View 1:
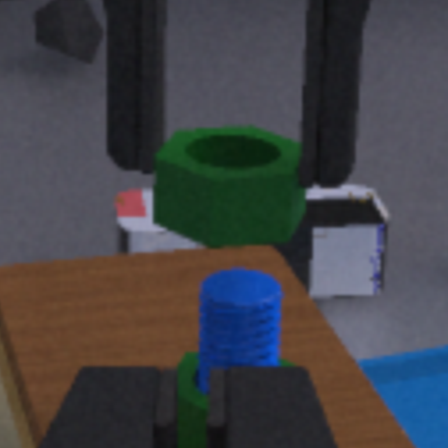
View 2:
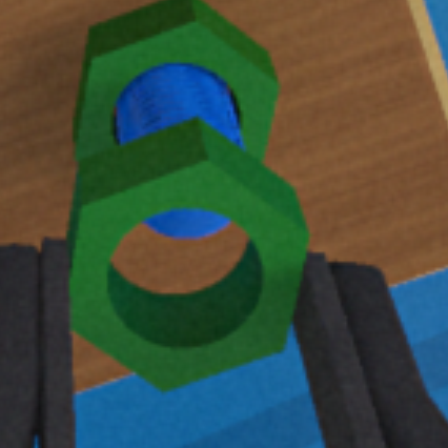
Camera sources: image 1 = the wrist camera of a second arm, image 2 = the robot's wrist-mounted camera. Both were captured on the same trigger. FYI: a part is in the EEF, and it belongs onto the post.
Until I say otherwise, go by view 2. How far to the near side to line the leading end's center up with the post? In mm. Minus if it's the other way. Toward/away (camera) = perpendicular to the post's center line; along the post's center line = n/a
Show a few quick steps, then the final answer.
View 2: leading end at (175, 228), post at (188, 185)
View 1: leading end at (230, 219), post at (241, 285)
Let g be the gap along the axis, d the offset away from view 2's camera, and s the offset to the right in view 2
s ≈ -1.5 mm
In view 2 it looks 3.0 mm out along the axis: 0.42 g + 0.91 d + 0.01 s = 3.0
In view 1 it looks 7.6 mm out along the axis: 0.9 g - 0.43 d + 0.05 s = 7.6
Solving: g = 8.3 mm, d = -0.5 mm
Answer: -0.5
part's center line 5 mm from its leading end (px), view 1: (231, 179)
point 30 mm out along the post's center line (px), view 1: (250, 42)
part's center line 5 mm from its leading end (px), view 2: (181, 257)
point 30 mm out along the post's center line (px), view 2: (225, 379)
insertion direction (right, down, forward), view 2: [0.01, -0.41, 0.91]
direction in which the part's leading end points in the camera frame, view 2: [0.00, -0.41, 0.91]
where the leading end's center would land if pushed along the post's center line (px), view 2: (168, 182)
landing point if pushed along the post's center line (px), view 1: (228, 283)
